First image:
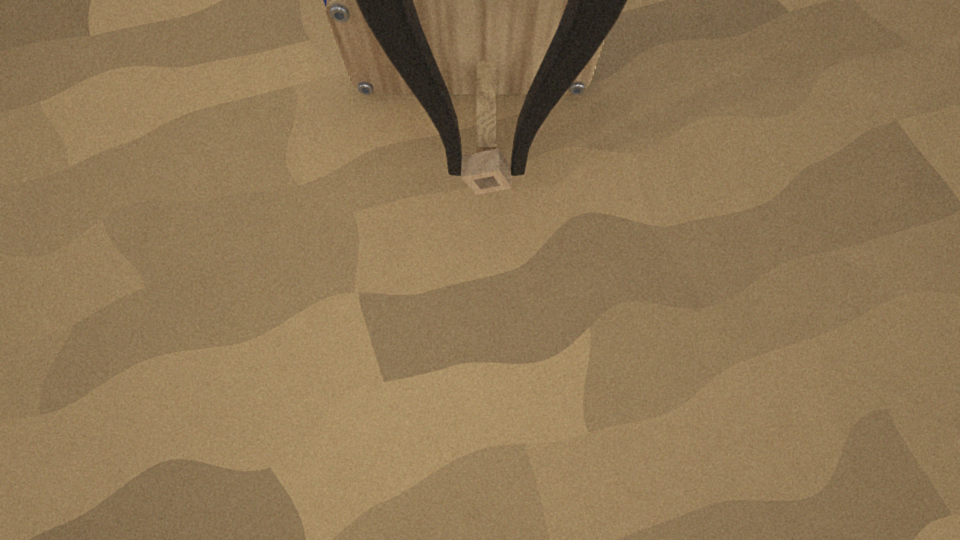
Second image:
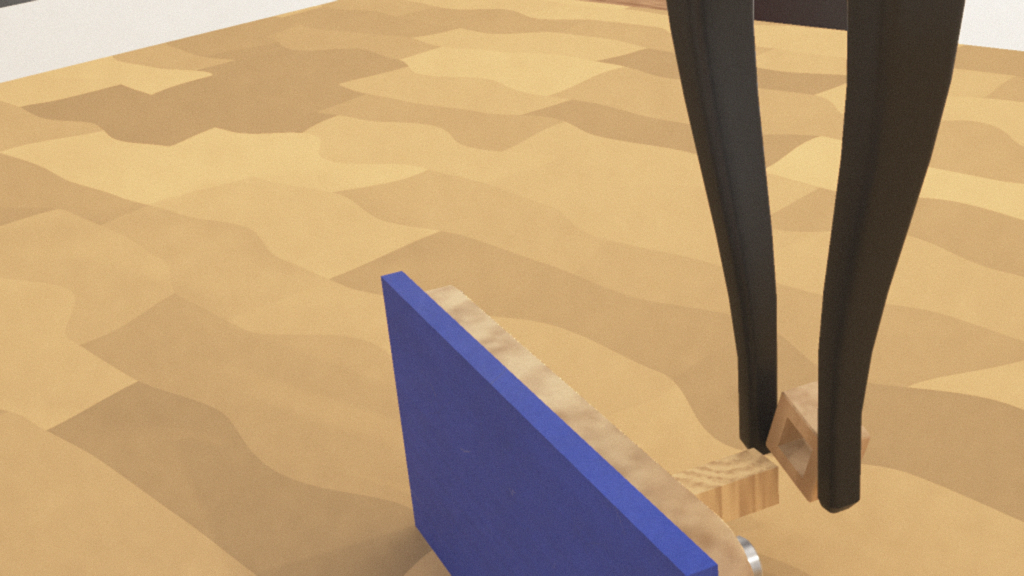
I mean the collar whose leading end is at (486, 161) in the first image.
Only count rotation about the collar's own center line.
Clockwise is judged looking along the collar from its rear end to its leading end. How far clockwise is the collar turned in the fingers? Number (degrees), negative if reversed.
-22
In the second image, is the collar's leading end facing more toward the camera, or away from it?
Toward
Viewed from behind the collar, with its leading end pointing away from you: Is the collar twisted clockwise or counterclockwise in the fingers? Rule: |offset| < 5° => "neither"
Counterclockwise
